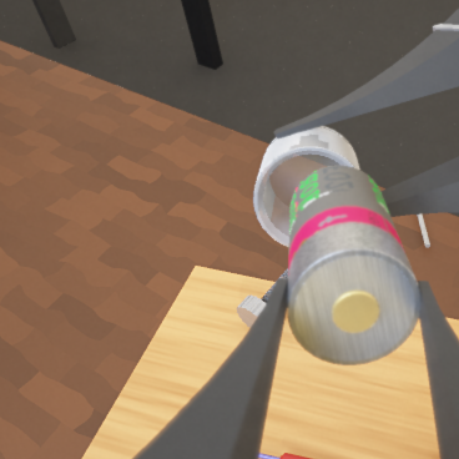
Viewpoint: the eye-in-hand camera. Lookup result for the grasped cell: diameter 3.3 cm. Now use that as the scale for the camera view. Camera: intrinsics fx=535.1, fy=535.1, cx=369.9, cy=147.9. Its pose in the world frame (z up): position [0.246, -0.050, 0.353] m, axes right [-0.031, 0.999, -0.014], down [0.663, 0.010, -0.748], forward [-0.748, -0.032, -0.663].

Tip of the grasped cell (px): (337, 209)
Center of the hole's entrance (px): (310, 200)
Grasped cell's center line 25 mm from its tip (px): (343, 241)
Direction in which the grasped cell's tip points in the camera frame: [-0.13, -0.30, 0.95]
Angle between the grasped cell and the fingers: 6°
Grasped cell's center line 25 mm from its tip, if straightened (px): (340, 240)
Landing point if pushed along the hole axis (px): (336, 197)

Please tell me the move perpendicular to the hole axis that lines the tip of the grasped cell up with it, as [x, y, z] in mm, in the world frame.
[1.5, -9.5, -0.2]

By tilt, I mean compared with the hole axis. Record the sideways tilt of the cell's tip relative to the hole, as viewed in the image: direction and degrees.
Left, 2°

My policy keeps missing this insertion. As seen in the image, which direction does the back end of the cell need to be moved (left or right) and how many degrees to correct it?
Left, 2 degrees

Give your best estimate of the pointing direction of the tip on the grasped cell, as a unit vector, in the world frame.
[-0.90, -0.17, -0.40]

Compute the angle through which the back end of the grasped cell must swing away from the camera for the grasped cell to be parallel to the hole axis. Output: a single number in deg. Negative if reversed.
-1

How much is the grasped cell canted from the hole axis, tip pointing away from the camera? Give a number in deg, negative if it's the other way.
-1

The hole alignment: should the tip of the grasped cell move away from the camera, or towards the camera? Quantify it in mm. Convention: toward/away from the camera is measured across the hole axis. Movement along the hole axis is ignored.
0.6 mm away
